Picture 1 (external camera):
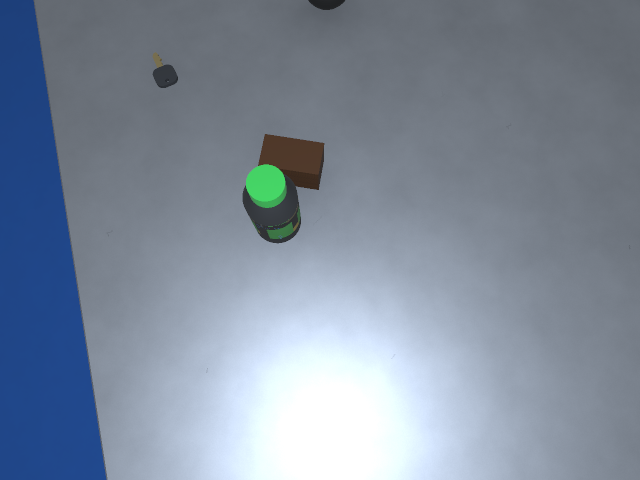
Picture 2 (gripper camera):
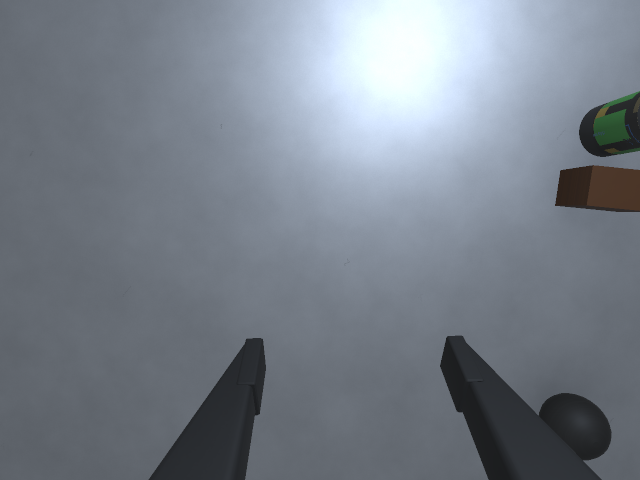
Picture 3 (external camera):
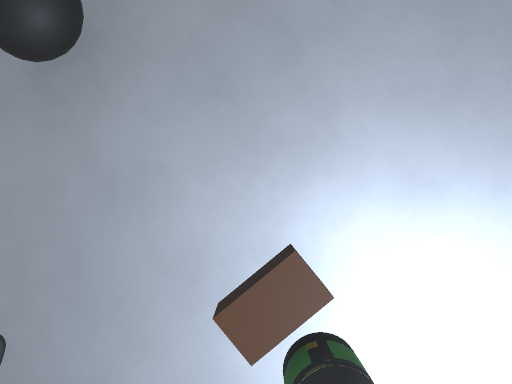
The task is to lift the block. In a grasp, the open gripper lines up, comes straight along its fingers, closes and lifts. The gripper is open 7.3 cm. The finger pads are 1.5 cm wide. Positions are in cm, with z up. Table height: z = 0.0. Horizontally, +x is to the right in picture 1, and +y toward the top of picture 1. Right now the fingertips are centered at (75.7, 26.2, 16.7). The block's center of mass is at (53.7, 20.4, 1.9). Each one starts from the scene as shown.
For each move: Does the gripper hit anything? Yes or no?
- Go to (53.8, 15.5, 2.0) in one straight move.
Yes
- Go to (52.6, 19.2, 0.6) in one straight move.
Yes
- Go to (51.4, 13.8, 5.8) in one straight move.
Yes
